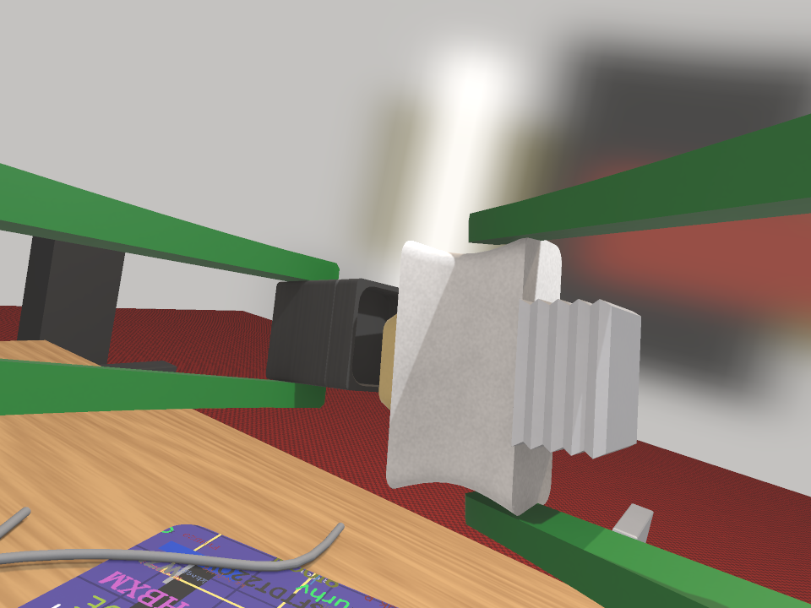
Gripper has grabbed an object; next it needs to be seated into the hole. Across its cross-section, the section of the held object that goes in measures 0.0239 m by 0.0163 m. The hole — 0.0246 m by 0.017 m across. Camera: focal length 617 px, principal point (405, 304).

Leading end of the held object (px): (397, 361)
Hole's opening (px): (380, 337)
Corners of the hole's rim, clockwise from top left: (362, 285), (406, 296), (397, 386), (351, 383)
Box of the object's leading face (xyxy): [377, 317, 416, 404]
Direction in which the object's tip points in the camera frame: [-0.83, -0.01, 0.56]
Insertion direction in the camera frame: [-0.74, 0.00, 0.67]
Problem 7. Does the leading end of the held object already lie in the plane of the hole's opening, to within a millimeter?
No
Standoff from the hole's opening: 8.2 mm
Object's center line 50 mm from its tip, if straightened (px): (586, 377)
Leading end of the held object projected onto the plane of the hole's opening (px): (374, 359)
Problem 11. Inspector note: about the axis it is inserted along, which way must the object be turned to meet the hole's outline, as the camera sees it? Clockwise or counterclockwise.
clockwise
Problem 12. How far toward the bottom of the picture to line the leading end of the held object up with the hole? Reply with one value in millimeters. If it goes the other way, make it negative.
-5.8
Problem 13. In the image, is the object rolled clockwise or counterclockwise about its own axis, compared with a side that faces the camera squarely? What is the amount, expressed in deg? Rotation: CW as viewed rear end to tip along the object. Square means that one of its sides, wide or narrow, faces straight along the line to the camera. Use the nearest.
Counterclockwise, 1°
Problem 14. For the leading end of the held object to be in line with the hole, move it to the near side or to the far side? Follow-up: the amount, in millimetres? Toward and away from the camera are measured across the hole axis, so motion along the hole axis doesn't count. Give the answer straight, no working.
Far side, 1.5 mm
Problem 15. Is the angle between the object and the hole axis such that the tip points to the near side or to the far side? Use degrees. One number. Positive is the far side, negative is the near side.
-8
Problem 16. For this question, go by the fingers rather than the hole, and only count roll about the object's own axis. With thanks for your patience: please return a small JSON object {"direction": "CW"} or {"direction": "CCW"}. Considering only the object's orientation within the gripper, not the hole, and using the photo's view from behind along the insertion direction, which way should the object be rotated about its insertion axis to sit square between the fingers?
{"direction": "CCW"}
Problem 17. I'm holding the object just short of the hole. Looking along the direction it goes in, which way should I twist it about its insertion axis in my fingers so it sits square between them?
Counterclockwise
